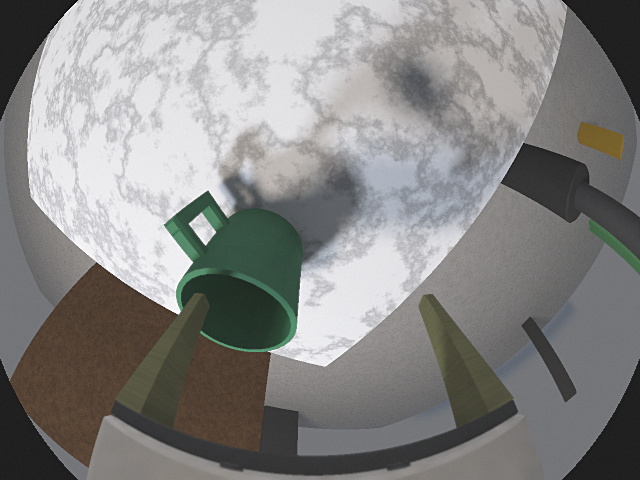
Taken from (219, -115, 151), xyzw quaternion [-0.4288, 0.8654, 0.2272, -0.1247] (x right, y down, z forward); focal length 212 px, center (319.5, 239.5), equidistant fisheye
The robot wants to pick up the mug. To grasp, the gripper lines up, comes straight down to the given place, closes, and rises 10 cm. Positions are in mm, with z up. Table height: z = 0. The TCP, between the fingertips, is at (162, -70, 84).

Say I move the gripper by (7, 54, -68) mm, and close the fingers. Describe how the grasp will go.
It's held firmly, and lifts cleanly.

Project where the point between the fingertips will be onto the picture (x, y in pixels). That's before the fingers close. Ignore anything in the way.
(255, 264)

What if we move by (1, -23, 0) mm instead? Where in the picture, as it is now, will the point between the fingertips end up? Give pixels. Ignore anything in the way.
(355, 279)

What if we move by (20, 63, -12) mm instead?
(213, 311)

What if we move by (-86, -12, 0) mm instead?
(403, 357)
